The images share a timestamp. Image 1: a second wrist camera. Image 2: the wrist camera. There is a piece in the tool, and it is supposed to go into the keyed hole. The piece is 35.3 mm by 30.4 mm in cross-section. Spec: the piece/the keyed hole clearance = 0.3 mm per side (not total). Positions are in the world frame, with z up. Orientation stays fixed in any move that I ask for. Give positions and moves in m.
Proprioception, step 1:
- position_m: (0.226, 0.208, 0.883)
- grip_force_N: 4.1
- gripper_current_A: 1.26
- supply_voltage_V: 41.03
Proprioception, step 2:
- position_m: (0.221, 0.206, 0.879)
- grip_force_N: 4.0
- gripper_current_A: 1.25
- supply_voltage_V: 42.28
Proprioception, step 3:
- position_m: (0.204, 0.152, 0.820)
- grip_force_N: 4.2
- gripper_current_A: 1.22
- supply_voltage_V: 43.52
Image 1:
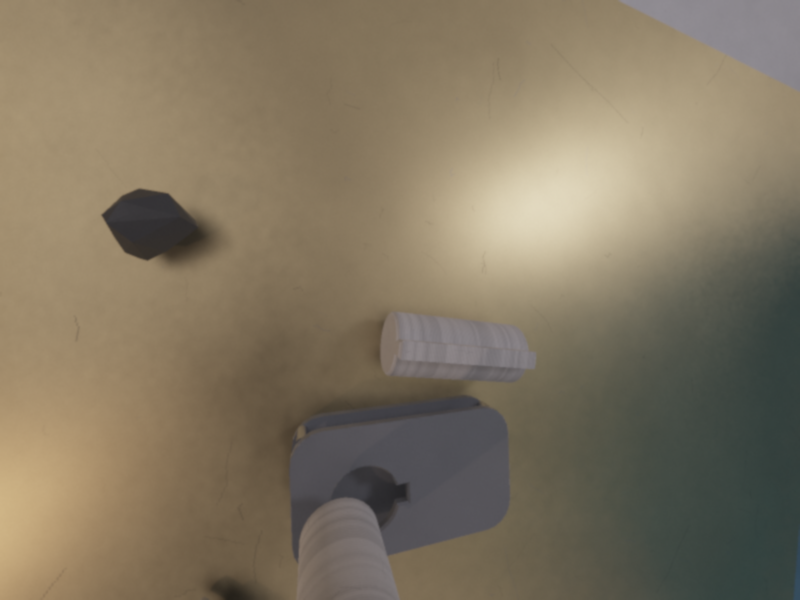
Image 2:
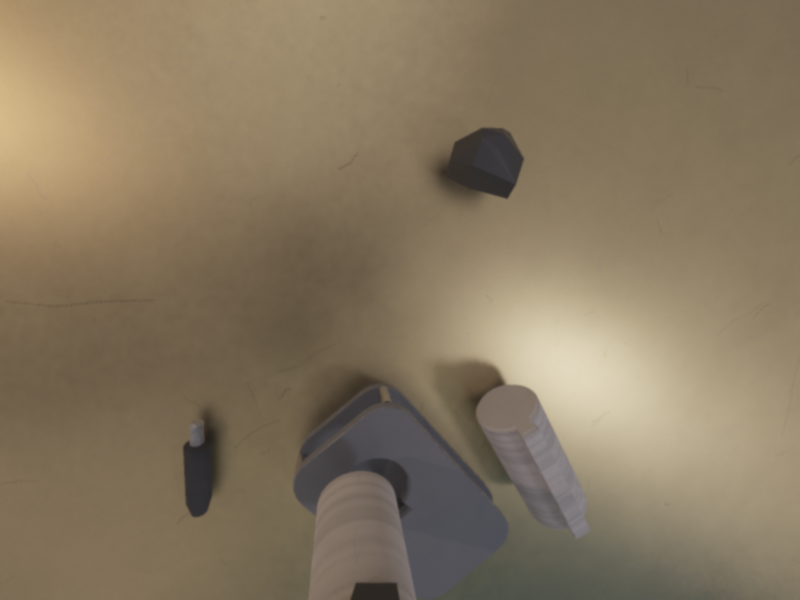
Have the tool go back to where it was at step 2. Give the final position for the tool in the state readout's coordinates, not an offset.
(0.221, 0.206, 0.879)
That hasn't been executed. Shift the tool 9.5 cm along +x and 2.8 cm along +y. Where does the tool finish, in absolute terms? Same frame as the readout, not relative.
(0.299, 0.180, 0.820)
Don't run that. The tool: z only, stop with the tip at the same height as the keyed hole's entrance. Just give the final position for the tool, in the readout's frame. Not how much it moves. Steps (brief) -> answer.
Now at (0.204, 0.152, 0.820)
Move by (0.000, 0.000, -0.014)
x: 0.204 + 0.000 = 0.204
y: 0.152 + 0.000 = 0.152
z: 0.820 - 0.014 = 0.806
So: (0.204, 0.152, 0.806)
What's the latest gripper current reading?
1.22 A
